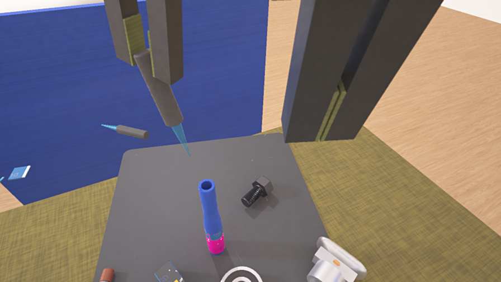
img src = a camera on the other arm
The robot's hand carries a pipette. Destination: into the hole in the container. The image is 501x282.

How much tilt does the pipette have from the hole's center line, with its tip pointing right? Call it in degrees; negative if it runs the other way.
10
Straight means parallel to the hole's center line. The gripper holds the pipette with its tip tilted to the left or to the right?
The tip is tilted to the right.
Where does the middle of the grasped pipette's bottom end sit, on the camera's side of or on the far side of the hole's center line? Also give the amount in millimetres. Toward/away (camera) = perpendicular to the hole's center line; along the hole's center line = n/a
Far side, 19.6 mm
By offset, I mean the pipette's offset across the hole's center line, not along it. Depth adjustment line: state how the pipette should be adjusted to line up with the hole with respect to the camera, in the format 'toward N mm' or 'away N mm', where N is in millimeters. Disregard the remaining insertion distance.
toward 19.6 mm
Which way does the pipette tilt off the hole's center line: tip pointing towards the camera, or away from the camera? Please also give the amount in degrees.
Towards, 10°
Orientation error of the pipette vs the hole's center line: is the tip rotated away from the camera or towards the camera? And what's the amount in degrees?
Towards, 10°
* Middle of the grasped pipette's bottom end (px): [189, 156]
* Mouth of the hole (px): [206, 185]
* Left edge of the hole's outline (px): [200, 186]
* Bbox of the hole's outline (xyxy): [200, 180, 212, 190]
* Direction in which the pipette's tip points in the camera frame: [0.20, 0.79, 0.58]
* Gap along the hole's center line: 19.6 mm
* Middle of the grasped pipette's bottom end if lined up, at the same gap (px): [204, 170]
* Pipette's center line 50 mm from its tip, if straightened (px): [180, 109]
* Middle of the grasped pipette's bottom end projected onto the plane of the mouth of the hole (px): [193, 171]
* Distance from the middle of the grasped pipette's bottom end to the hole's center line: 21.7 mm
